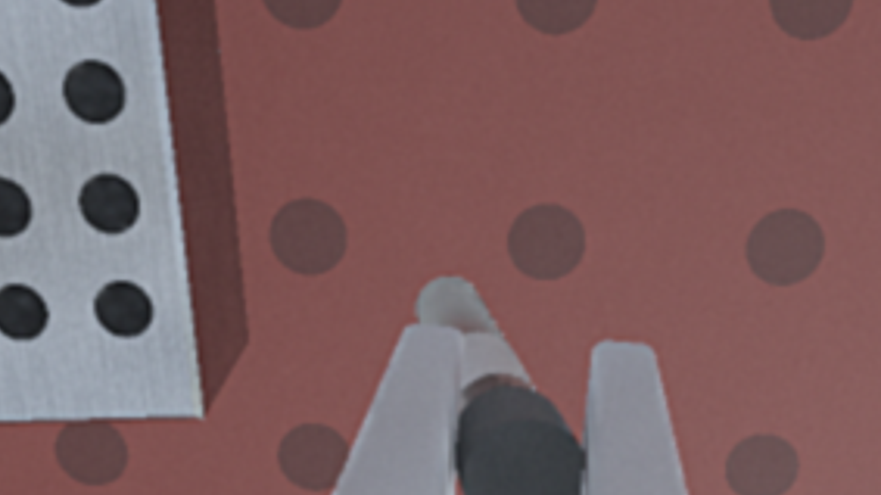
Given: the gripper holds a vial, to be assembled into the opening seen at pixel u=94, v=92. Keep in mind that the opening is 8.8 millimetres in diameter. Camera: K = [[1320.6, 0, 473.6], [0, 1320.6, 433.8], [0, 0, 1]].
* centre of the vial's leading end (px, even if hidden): [448, 307]
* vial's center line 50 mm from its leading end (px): [500, 423]
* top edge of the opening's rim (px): [90, 58]
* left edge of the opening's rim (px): [62, 92]
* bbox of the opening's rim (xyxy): [62, 59, 126, 124]
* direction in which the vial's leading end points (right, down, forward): [-0.11, -0.29, 0.95]
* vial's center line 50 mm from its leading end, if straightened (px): [428, 462]
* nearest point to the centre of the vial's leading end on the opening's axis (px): [32, 118]
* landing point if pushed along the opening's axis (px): [454, 258]

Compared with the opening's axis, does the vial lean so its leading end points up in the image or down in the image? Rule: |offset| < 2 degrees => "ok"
down

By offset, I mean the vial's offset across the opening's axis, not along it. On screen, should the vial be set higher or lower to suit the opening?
higher

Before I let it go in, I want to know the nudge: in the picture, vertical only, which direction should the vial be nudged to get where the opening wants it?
Up
